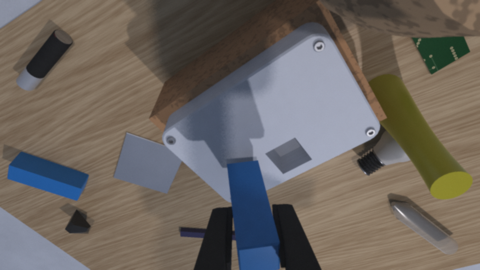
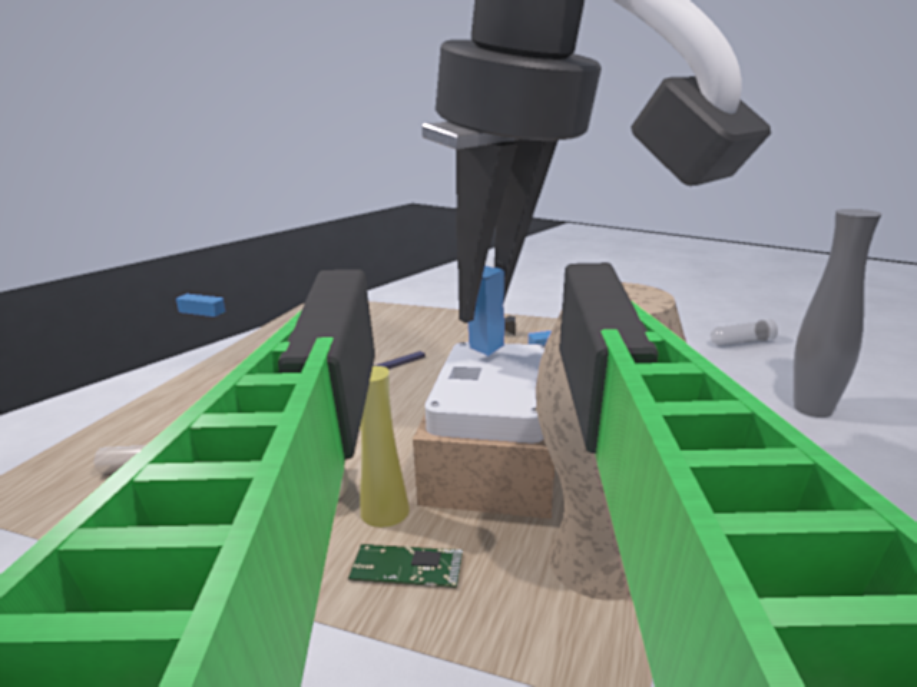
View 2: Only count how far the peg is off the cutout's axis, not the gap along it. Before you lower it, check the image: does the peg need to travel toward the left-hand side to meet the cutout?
Yes

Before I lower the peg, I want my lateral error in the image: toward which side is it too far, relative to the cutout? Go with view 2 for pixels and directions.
The right.

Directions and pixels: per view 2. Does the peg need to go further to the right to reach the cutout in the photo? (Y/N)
N

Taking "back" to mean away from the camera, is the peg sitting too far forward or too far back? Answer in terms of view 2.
too far back

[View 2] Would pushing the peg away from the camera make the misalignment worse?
Yes

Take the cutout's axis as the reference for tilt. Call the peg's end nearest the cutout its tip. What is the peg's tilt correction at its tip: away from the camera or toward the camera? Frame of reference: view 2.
The tip needs 8° toward the camera.

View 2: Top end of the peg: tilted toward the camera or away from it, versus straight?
Toward

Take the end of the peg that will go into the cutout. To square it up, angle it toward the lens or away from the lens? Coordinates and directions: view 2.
Toward the lens

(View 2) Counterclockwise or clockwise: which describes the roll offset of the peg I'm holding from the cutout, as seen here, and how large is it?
Clockwise, 33°.

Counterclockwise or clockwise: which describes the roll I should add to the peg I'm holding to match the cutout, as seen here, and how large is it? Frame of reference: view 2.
Counterclockwise, 33°.

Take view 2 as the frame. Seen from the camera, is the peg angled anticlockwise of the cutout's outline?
No
